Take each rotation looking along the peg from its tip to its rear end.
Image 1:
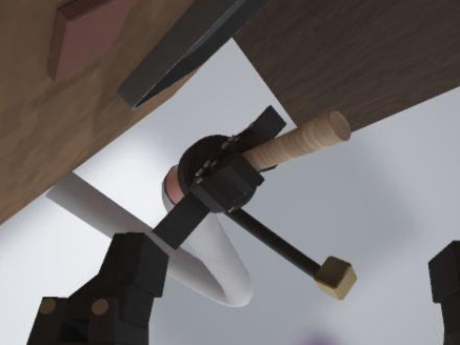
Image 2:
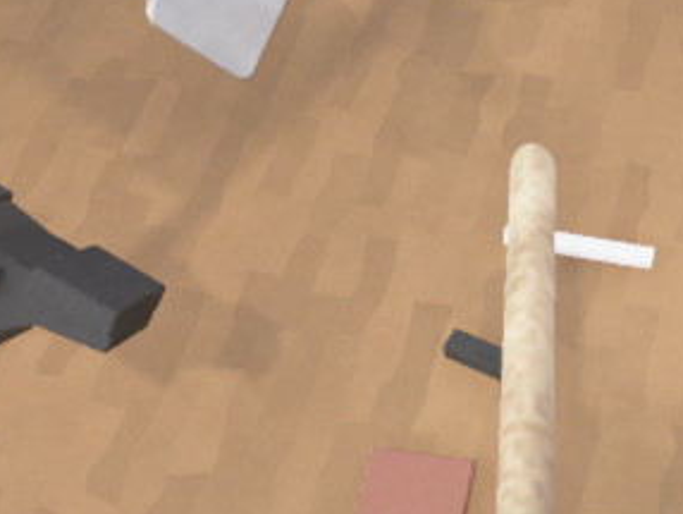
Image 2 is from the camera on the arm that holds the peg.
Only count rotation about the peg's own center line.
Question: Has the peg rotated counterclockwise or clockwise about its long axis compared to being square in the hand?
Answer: clockwise
